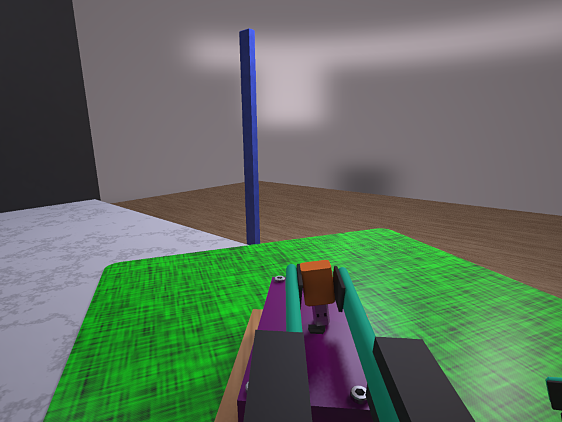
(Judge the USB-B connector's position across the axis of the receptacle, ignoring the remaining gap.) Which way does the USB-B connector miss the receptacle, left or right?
right
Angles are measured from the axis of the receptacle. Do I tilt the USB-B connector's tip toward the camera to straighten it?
No.
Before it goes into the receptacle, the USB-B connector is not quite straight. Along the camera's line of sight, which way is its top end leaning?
Away from the camera
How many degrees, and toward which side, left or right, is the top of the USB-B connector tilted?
7.4 degrees, left
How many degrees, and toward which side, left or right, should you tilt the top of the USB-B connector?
7.4 degrees, right
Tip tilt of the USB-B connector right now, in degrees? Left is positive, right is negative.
-7.4°
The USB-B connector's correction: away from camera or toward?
Toward the camera.
